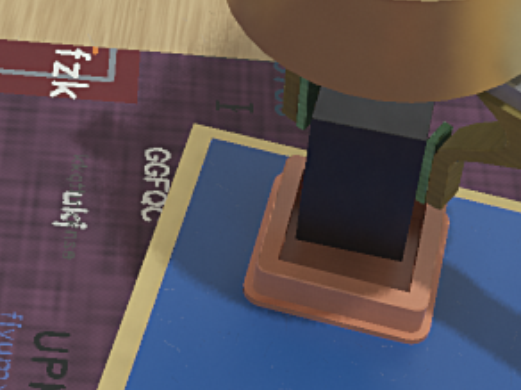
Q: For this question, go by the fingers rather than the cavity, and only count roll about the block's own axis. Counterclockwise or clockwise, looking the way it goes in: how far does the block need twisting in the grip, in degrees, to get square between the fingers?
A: clockwise, 26 degrees

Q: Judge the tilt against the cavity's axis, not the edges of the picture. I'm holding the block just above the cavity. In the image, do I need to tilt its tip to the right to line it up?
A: No

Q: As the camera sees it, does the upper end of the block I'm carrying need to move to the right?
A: Yes

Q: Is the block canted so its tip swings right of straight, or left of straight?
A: Right

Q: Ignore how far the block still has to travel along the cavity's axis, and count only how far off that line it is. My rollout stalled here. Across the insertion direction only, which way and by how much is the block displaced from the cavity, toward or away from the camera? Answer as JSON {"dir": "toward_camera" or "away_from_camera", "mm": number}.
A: {"dir": "away_from_camera", "mm": 4.3}

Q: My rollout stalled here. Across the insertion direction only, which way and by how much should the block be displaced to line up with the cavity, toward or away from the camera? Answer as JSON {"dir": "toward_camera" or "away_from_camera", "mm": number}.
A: {"dir": "toward_camera", "mm": 4.3}
